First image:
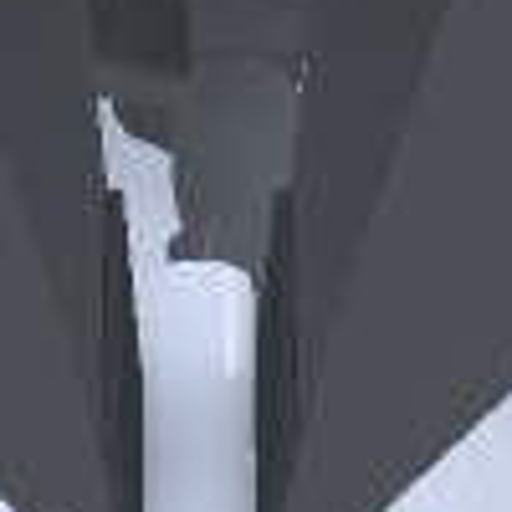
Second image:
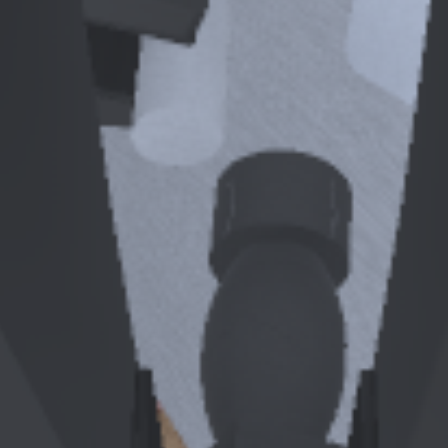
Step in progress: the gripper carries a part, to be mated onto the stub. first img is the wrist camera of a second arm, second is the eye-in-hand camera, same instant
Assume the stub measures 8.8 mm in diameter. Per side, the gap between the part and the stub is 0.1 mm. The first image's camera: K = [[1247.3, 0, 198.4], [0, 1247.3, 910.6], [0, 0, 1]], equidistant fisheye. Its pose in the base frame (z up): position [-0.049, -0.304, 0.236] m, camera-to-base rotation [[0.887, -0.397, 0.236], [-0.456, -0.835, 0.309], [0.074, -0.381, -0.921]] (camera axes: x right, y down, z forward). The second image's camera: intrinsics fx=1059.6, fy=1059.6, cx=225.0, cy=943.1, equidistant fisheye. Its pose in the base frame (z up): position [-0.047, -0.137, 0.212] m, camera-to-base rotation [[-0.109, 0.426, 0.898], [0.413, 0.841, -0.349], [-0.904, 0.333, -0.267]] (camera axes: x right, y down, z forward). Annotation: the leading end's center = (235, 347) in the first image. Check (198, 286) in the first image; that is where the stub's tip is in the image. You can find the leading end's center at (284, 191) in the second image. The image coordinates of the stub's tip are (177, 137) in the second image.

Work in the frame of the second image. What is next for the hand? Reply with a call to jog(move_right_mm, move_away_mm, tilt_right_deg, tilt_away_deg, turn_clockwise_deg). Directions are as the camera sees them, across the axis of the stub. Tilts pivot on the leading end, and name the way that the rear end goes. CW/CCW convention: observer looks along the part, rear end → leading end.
jog(-10.6, -7.4, 2, -1, 0)
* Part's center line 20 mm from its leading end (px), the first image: (240, 171)
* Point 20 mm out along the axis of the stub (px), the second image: (167, 290)
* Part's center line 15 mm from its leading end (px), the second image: (277, 302)
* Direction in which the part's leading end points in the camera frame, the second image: [0.07, -1.00, 0.01]
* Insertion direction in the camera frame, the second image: [0.02, -1.00, 0.03]
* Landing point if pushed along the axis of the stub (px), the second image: (284, 188)
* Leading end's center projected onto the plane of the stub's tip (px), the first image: (236, 352)
